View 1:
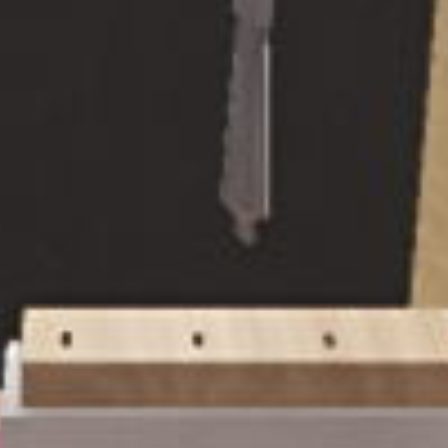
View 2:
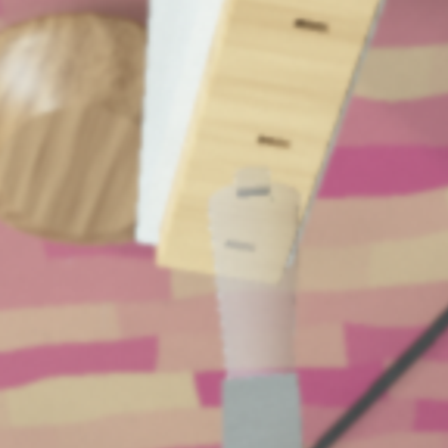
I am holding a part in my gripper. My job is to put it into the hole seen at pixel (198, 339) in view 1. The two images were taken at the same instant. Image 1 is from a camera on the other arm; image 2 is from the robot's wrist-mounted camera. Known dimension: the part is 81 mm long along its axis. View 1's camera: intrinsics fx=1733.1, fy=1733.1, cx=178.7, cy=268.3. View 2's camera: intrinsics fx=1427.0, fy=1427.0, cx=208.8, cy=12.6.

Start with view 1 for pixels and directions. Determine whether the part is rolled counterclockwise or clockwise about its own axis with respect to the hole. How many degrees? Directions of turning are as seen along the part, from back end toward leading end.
Unclear from this view: somewhere between 4° clockwise and 25° counterclockwise. I'd look again from closer, or from another side.

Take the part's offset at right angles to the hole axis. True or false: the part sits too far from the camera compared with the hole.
True

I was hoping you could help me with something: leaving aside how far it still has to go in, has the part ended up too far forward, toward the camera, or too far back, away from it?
back
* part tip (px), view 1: [243, 239]
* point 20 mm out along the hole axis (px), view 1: [201, 217]
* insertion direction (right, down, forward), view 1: [-0.02, 0.91, 0.41]
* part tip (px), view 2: [252, 169]
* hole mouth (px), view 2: [274, 142]
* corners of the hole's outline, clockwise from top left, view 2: [258, 135], [293, 141], [290, 149], [256, 143]
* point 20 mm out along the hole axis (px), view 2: [280, 245]
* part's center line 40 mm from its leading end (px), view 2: [262, 428]
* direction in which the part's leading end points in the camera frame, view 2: [0.00, -0.57, 0.82]
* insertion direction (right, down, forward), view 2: [0.00, -0.57, 0.82]
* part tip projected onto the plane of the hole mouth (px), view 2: [250, 98]
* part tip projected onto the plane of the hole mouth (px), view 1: [240, 325]
